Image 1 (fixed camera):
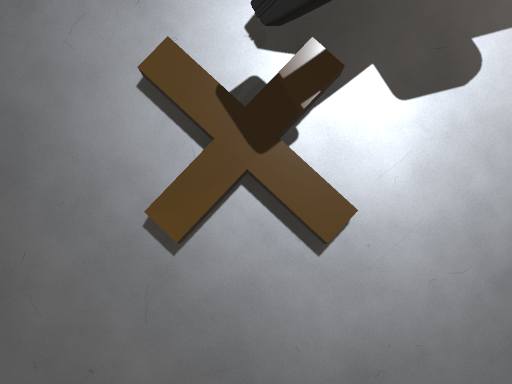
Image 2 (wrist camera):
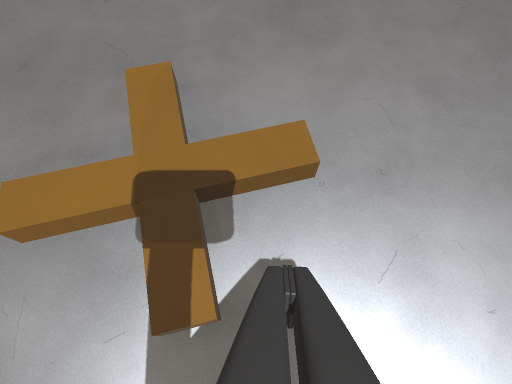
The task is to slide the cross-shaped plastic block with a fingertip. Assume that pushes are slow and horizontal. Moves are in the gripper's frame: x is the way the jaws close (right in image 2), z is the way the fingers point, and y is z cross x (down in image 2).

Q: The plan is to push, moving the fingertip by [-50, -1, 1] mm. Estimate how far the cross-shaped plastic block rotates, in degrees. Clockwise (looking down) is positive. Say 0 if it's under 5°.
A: 26

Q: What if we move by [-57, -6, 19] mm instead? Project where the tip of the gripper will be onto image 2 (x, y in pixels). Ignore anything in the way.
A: [146, 235]

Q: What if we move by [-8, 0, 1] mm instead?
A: [263, 278]
